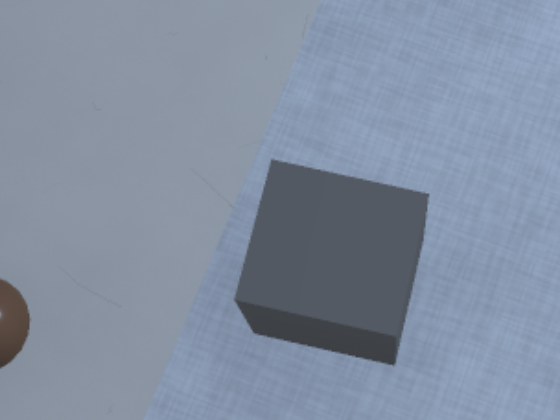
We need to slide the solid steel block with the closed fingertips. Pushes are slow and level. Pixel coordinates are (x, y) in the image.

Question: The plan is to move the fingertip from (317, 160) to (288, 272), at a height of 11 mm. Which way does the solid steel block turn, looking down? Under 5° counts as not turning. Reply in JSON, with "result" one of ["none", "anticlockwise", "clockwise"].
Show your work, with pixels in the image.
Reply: In the image, it goes mostly down.
The center of mass is at (336, 267). Projected to the push's height, it's at (338, 281).
The push's line passes left of the center of mass.
Pushing down, left of the center of mass, turns it counterclockwise.
Answer: {"result": "anticlockwise"}
